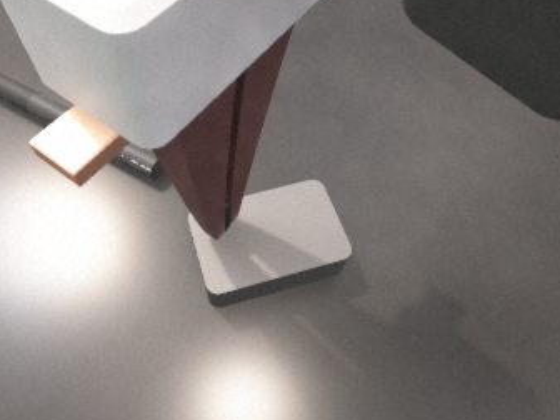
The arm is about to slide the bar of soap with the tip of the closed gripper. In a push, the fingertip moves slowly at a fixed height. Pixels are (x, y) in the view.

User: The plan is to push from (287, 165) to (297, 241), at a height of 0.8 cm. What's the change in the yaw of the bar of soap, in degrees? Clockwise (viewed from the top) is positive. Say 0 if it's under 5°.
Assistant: 31
